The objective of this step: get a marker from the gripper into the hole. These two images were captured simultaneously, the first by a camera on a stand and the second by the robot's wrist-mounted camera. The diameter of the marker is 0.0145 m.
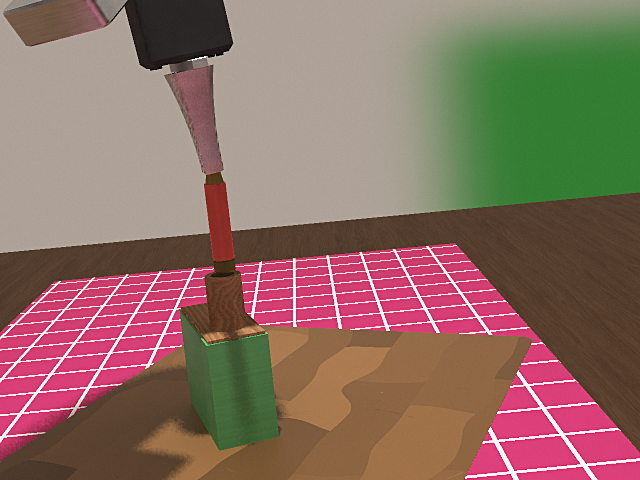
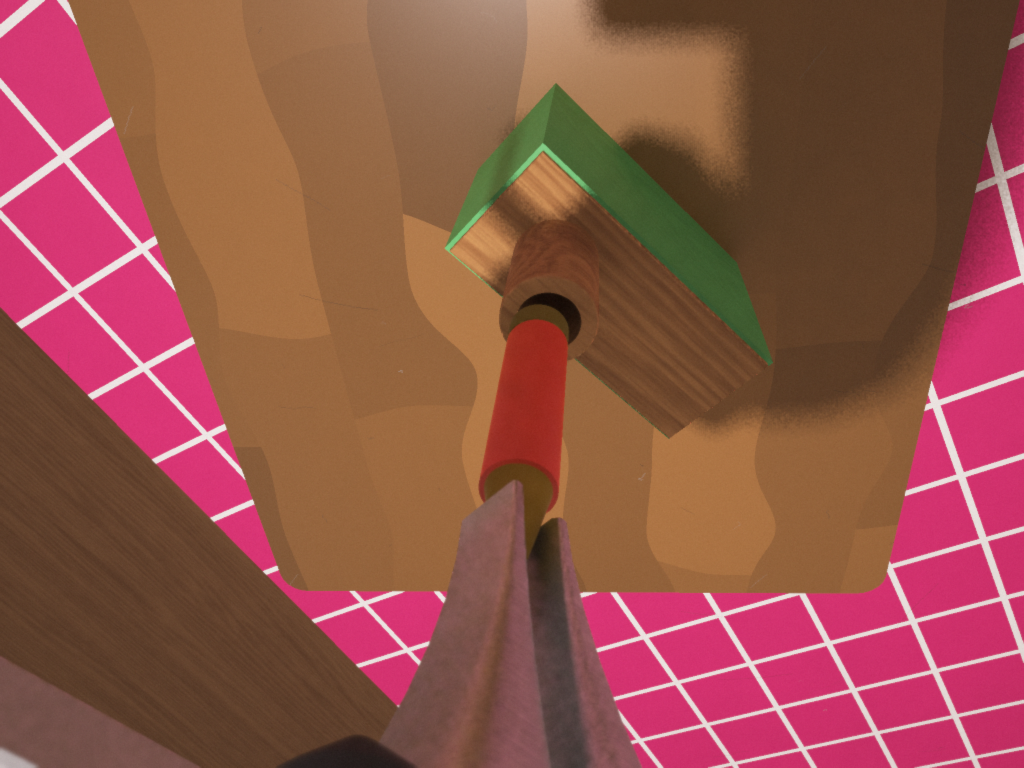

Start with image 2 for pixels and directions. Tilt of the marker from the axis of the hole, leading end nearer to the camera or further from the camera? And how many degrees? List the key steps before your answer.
If it were straight, the marker would be seen about 29° from end-on
It's seen about 29° from end-on
Its rear end leans 29 - 29 = 0°
Answer: 0°
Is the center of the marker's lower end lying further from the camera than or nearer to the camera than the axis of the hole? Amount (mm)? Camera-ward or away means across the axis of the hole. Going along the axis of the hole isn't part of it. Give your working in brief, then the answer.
Image 2: leading end at [539, 329], hole at [548, 322]
Image 1: leading end at [225, 271], hole at [222, 274]
Let g be the gap along the axis, d the offset away from image 2's camera, and s the offset to the right in image 2
s ≈ -2.0 mm
In image 2 it looks 1.9 mm out along the axis: 0.48 g + 0.88 d + 0.01 s = 1.9
In image 1 it looks 2.0 mm out along the axis: 0.97 g + 0.18 d + 0.15 s = 2.0
Solving: g = 2.2 mm, d = 1.0 mm
Answer: Further, 1.0 mm
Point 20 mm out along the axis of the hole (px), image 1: [219, 245]
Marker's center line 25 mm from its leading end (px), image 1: [220, 235]
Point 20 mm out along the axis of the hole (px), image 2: [543, 364]
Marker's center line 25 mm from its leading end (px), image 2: [532, 384]
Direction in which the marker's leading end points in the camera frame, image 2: [0.09, -0.54, 0.84]
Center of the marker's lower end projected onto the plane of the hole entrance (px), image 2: [539, 324]
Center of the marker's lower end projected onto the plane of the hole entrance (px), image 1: [225, 274]
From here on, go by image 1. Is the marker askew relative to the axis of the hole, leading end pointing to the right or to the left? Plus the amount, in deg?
0°
